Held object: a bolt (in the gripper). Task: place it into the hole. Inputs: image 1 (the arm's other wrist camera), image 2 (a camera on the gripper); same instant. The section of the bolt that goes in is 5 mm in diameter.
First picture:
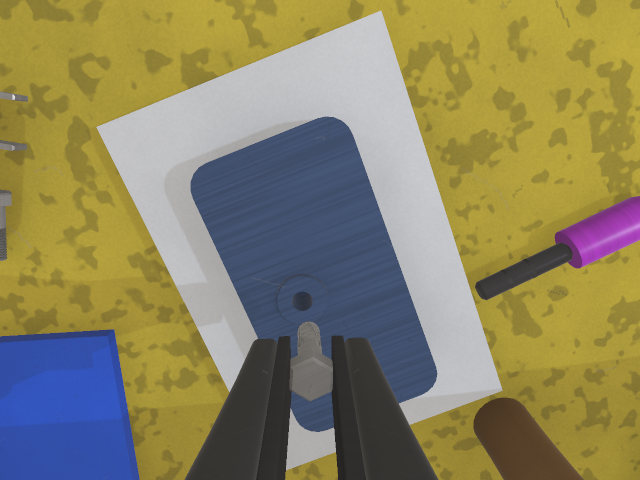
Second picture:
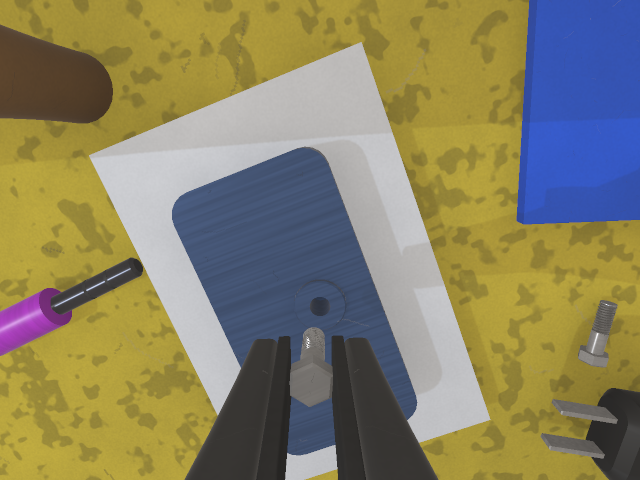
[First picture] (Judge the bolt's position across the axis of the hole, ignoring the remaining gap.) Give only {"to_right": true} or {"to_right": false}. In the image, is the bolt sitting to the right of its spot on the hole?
{"to_right": true}
